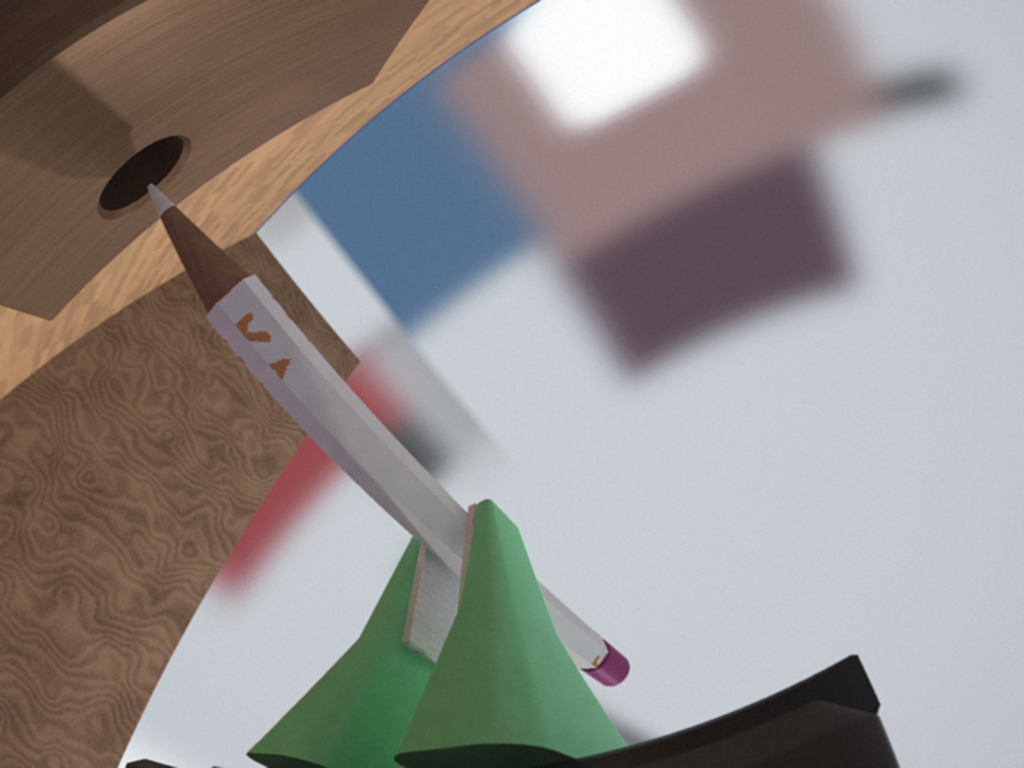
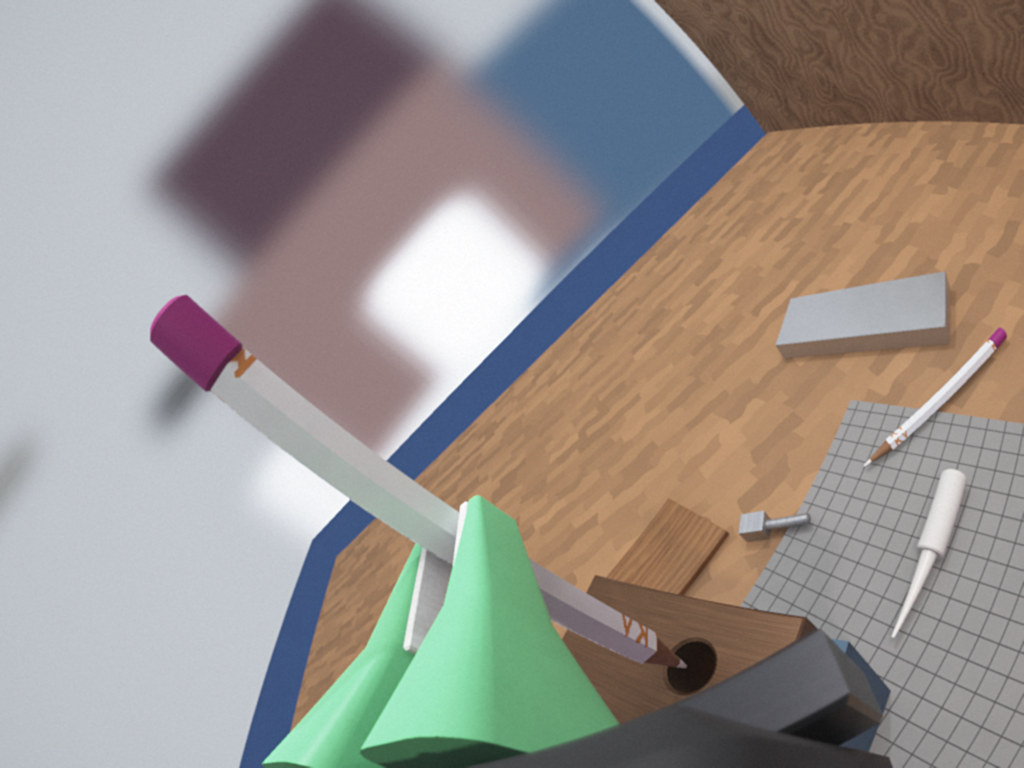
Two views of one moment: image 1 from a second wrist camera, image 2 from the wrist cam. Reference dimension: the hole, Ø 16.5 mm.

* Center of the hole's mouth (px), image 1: (144, 178)
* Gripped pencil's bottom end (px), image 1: (149, 186)
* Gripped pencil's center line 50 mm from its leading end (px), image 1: (341, 424)
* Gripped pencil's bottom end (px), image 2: (685, 666)
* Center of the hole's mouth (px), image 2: (689, 666)
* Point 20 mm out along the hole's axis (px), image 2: (653, 648)
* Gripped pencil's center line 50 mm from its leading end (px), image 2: (575, 611)
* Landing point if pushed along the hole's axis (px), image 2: (688, 668)
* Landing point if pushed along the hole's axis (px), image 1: (143, 177)

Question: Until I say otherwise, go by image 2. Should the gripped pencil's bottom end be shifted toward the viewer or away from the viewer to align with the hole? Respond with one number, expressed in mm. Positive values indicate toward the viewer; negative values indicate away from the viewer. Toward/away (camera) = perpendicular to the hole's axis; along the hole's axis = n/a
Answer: -0.2

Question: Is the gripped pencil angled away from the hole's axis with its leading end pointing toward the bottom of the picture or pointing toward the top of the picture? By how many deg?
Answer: 0°
